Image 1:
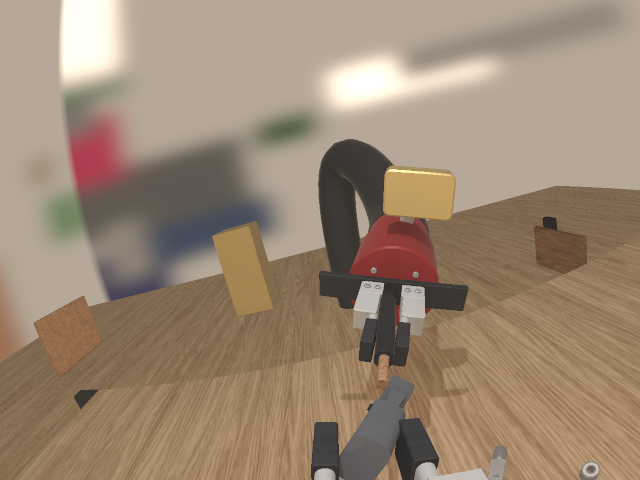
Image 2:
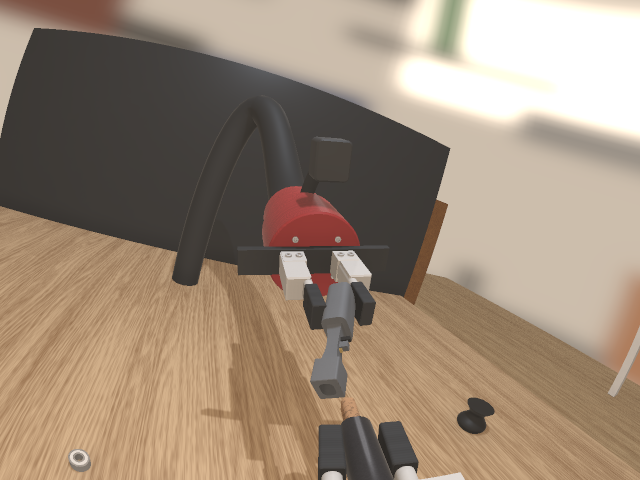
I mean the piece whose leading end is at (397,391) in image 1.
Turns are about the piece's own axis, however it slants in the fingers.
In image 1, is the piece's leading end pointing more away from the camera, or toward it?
Away
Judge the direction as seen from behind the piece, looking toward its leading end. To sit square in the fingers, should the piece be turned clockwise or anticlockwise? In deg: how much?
Anticlockwise, 26°
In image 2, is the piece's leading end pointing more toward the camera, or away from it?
Toward
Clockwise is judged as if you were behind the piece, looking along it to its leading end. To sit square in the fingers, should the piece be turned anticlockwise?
Yes
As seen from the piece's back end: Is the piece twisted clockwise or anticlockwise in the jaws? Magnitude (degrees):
Clockwise, 26°
